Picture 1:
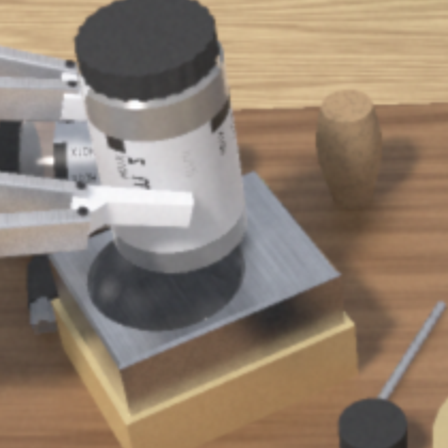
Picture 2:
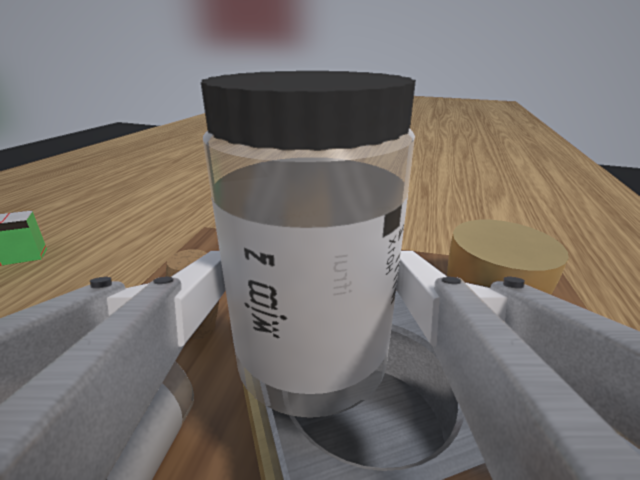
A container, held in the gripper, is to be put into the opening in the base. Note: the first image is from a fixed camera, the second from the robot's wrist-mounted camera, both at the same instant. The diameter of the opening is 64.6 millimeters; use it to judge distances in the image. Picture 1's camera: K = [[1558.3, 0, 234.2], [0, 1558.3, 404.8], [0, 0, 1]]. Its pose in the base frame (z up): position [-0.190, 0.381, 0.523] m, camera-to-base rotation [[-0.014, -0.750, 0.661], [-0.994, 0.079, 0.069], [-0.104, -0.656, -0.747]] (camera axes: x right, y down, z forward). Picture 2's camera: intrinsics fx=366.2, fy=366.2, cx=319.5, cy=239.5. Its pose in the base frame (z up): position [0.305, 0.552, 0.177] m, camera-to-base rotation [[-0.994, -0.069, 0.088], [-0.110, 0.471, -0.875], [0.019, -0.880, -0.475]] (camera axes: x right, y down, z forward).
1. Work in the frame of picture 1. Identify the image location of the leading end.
(180, 229)
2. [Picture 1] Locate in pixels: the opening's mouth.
(165, 273)
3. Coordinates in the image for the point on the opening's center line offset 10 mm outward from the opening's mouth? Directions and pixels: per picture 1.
(162, 256)
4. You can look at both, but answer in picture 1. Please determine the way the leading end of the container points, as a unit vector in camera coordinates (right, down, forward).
[0.11, 0.67, 0.73]
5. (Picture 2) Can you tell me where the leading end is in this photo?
(312, 354)
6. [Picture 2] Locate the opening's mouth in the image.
(371, 379)
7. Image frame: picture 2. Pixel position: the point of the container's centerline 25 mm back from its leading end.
(311, 305)
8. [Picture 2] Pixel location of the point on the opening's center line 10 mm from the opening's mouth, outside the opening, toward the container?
(373, 360)
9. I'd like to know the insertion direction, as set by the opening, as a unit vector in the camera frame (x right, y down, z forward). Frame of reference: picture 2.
[-0.02, 0.88, 0.48]
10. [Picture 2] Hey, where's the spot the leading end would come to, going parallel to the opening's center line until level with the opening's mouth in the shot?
(312, 359)
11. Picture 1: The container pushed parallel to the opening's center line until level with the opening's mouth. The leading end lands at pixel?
(181, 235)
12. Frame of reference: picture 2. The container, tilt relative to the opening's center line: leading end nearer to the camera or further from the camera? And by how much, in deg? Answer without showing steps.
1° further
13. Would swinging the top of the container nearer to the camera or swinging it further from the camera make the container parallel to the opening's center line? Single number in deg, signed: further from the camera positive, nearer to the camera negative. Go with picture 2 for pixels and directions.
1
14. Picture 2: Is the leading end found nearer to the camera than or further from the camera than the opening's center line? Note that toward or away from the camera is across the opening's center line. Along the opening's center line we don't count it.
further
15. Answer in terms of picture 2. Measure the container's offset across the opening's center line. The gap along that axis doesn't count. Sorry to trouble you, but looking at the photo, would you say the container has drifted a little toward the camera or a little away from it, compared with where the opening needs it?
away
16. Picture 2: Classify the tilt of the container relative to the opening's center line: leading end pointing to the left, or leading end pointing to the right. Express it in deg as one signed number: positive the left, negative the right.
-1
